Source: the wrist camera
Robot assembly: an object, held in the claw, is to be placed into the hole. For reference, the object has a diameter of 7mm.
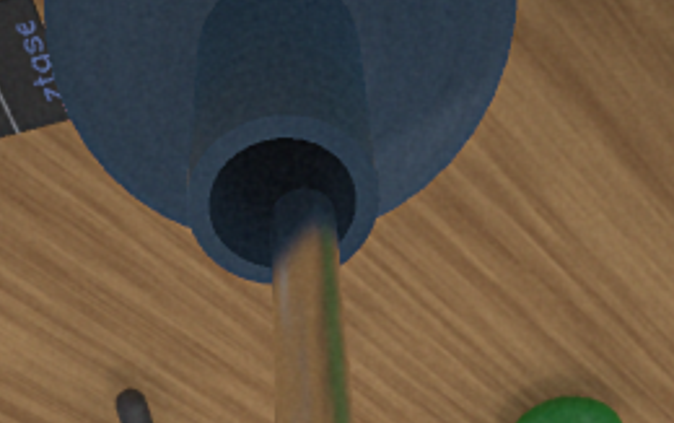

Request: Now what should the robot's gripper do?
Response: It's lined up and straight, so slide it straight in.
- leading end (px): (302, 217)
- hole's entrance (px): (282, 206)
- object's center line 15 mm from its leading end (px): (308, 310)
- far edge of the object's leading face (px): (303, 245)
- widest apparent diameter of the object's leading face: 65 px
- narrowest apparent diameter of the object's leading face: 56 px
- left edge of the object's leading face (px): (270, 220)
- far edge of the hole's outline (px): (285, 267)
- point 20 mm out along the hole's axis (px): (286, 333)
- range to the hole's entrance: 10.8 cm
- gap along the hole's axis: 1 mm
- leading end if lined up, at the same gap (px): (282, 213)
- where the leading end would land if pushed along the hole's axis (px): (302, 211)
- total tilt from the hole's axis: 0°
